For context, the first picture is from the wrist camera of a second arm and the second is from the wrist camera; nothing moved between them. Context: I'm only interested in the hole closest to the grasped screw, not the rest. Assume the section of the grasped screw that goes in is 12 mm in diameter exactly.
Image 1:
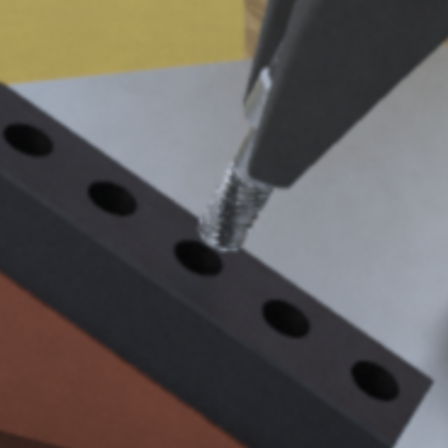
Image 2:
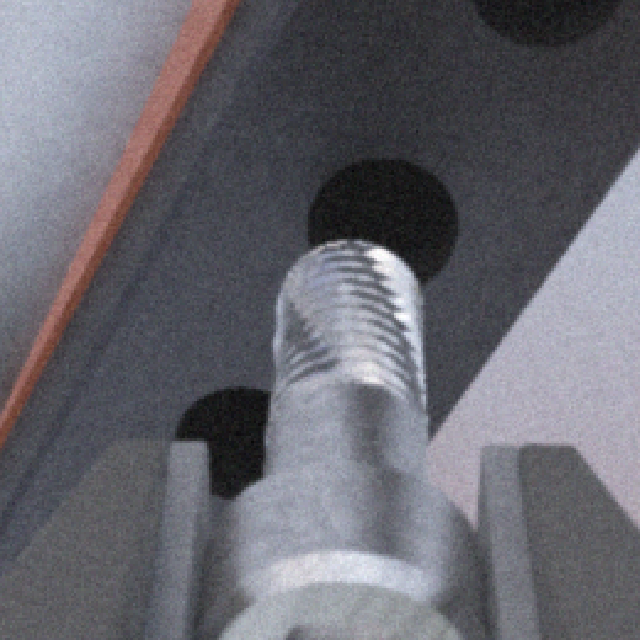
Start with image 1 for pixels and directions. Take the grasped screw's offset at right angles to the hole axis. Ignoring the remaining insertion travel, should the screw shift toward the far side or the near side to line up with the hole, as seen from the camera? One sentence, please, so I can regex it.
It should shift toward the far side.

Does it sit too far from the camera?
No.

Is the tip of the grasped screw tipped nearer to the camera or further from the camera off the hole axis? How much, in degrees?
1° further

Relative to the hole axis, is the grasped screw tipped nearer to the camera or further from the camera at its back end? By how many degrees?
1° nearer
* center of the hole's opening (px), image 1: (198, 257)
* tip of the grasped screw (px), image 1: (219, 236)
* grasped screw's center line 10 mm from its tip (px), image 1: (236, 206)
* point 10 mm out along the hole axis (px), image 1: (214, 228)
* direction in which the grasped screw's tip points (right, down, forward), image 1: [-0.41, 0.71, 0.56]
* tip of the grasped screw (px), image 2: (350, 300)
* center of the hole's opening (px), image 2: (382, 228)
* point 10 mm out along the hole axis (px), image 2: (384, 285)
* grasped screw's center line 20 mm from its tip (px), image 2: (347, 437)
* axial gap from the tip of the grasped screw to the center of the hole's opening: 10.2 mm
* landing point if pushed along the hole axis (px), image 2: (350, 241)
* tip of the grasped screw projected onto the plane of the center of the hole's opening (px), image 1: (203, 266)

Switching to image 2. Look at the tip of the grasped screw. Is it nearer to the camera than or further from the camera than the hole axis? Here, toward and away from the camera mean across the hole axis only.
further

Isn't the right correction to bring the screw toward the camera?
Yes

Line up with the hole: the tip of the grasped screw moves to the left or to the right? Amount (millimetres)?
2.8 mm right
